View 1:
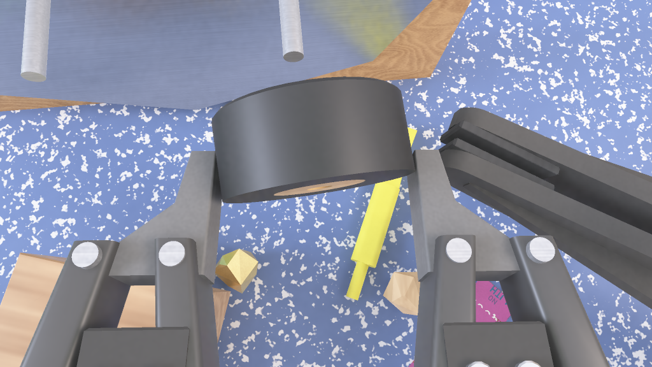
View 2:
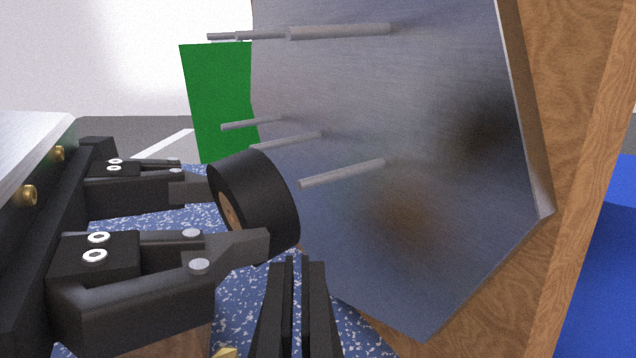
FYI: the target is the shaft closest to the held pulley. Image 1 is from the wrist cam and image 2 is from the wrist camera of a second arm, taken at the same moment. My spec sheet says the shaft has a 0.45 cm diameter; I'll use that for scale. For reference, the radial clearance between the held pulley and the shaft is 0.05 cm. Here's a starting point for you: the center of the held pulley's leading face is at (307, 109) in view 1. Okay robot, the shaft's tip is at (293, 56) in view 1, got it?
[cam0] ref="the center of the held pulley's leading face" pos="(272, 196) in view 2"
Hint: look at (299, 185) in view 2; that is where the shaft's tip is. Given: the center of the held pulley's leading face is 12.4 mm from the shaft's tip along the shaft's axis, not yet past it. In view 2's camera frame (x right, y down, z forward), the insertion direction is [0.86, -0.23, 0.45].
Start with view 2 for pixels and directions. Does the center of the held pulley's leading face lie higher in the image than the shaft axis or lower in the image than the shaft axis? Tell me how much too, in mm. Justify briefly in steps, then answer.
Leading end at (272, 196), shaft at (299, 185)
Gap along the axis ≈ 12.4 mm
Pushed straight on, it lands at (301, 188)
Its miss has a component of 3.4 px toward the bottom of the picture
Scale that way ≈ 2.51 px/mm
Offset = 3.4 / 2.51 = 1.4 mm
Answer: 1.4 mm lower

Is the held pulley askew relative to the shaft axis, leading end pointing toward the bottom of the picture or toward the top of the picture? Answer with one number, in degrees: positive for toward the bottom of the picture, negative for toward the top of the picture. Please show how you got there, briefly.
Leading end at (272, 196)
10 mm back along its center line: (248, 208)
If it were straight, that would be at (247, 203)
The difference has a component of 4.4 px toward the bottom of the picture
At about 2.73 px/mm, that's 4.4 / 2.73 = 1.6 mm
Its rear end leans asin(1.6 / 10) = 9° that way, so its leading end points toward the top of the picture
Answer: -9

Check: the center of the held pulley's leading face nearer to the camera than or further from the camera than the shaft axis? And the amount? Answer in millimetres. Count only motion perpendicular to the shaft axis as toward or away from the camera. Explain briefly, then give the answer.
View 2: leading end at (272, 196), shaft at (299, 185)
View 1: leading end at (307, 109), shaft at (293, 56)
Let g be the gap along the axis, d the offset away from view 2's camera, and s the offset downward in view 2
s ≈ 1.4 mm
In view 2 it looks 10.8 mm out along the axis: 0.92 g + 0.39 d = 10.8
In view 1 it looks 1.9 mm across the axis (right is positive): -0.88 d + 0.47 s = 1.9
Solving: g = 12.3 mm, d = -1.4 mm
Answer: 1.4 mm nearer
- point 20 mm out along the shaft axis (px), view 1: (301, 142)
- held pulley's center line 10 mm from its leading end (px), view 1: (314, 155)
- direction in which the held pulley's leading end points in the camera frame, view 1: [-0.16, -0.98, 0.08]
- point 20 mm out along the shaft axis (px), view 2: (251, 198)
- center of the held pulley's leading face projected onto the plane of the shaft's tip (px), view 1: (302, 57)

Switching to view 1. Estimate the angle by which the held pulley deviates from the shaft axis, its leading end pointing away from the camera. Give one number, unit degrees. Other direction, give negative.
-9

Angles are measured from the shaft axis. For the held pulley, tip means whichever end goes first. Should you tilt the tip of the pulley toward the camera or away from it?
away
